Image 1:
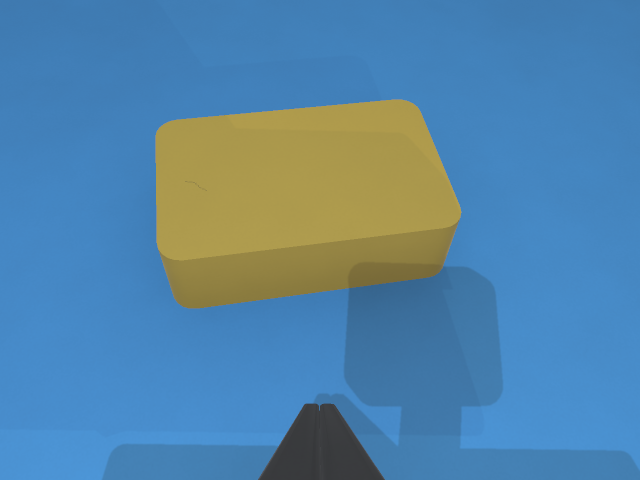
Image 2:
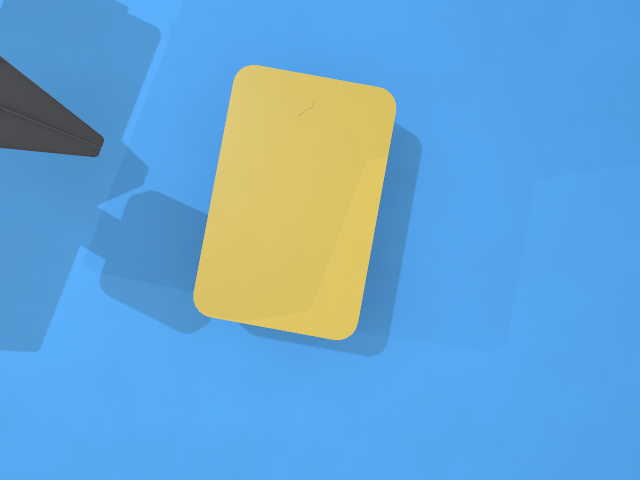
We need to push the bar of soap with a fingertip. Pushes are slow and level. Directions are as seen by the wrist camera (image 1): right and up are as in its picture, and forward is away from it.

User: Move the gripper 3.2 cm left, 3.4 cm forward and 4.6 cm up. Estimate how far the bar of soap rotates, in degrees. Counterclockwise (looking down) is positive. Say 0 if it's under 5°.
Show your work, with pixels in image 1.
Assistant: The push goes from [319, 413] to [214, 232].
In image 1, it goes mostly up.
The center of mass is at [301, 197]. Projected to the push's height, it's at [301, 187].
The push's line passes left of the center of mass.
Pushing up, left of the center of mass, turns it clockwise.
Answer: -16
